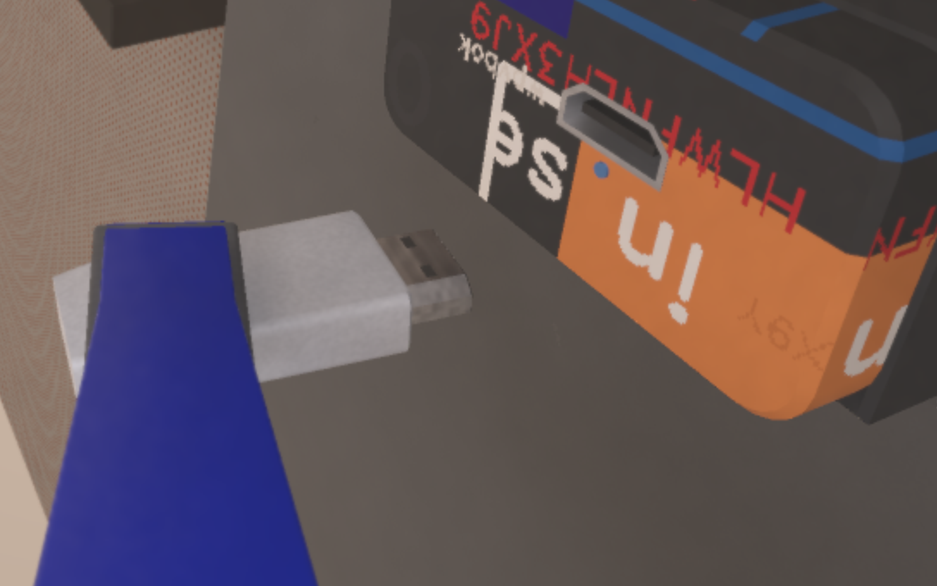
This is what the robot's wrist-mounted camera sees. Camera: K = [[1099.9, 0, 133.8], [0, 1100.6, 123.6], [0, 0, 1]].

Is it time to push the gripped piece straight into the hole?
No. Swing the gripped piece's back end 5 degrees toward the bottom of the picture and 10 degrees to the near side, pivoting on its tip. Shift the gripped piece 9.7 mm toward the top of the picture and 22.5 mm to the near side. Then push it straight in.
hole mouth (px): [611, 129]
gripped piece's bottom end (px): [448, 263]
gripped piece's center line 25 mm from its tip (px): [261, 301]
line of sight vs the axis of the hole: 49 degrees
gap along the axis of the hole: 12.1 mm
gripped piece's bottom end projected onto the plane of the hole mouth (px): [524, 240]
